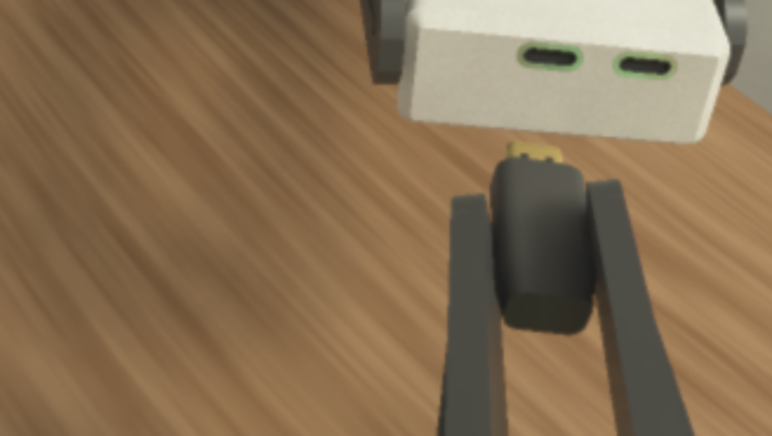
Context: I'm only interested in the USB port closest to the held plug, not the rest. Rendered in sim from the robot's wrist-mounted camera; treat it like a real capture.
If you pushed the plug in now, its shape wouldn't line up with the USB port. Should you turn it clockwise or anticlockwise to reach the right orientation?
Turn it anticlockwise.
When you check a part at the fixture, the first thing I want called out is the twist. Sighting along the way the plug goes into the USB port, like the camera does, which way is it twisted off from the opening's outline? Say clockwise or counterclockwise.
clockwise
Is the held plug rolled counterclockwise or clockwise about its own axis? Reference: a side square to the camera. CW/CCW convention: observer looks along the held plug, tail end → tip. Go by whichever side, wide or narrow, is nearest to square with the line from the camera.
clockwise
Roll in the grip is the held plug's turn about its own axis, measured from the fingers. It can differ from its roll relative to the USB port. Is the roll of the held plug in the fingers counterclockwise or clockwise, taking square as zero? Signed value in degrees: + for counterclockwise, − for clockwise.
-18.3
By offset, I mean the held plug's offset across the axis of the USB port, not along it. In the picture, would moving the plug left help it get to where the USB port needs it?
No
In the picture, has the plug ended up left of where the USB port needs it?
Yes
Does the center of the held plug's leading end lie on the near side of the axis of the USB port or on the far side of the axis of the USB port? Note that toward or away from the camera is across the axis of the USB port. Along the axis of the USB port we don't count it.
far side
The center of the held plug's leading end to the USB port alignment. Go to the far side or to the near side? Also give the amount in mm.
3 mm to the near side
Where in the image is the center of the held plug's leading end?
(533, 149)
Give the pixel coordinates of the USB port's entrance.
(550, 56)
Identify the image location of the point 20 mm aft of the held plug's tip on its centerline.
(541, 246)
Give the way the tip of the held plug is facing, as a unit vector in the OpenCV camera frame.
[-0.06, -0.56, 0.83]
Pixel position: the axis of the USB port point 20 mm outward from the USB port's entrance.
(559, 134)
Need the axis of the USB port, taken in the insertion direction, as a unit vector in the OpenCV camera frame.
[-0.06, -0.56, 0.83]
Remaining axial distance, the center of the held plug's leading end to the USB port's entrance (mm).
20 mm
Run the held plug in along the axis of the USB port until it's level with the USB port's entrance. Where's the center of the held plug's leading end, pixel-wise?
(526, 72)
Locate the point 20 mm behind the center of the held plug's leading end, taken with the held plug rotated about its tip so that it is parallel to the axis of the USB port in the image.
(541, 246)
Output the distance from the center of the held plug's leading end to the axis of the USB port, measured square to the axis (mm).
5
